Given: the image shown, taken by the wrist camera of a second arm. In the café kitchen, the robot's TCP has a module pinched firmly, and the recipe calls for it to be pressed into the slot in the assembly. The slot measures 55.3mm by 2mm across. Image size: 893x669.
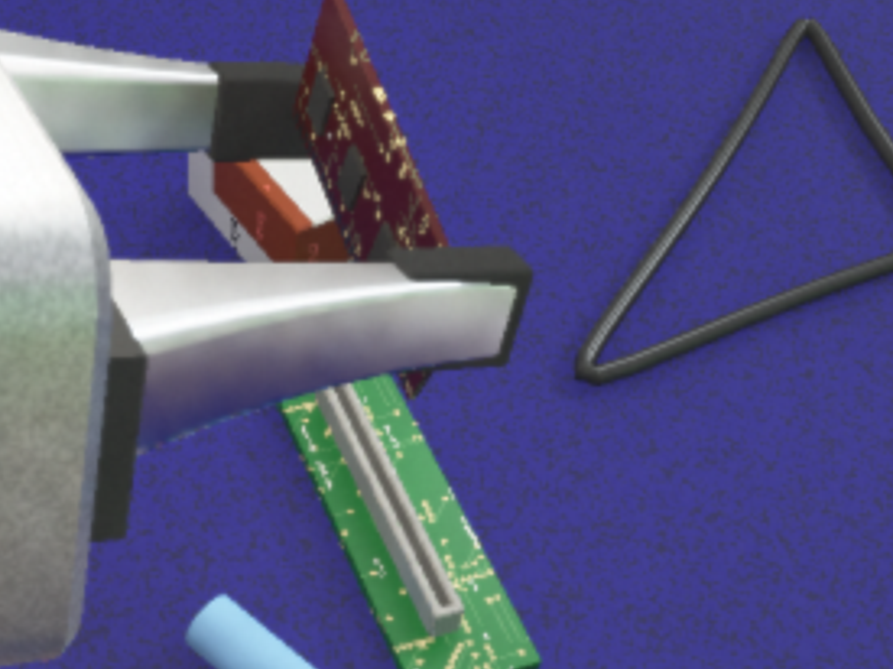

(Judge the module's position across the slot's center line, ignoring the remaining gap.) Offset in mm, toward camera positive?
-13 mm
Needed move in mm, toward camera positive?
13 mm
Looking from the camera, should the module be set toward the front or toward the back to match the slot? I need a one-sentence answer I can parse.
It should be set toward the front.
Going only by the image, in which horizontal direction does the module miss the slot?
Leftward
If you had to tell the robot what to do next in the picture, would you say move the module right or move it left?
I'd say move it right.
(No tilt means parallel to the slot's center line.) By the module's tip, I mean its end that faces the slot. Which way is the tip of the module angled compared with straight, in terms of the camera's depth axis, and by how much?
Away from the camera, 18°
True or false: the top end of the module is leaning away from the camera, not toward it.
False
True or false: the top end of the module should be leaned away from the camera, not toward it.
True
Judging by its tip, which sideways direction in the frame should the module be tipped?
Right
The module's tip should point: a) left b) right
b
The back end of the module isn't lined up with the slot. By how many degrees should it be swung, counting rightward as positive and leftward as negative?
-8°
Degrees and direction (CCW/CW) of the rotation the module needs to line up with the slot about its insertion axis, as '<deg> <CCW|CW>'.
2 CW
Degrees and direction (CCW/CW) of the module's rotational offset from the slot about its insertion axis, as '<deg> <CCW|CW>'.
2 CCW
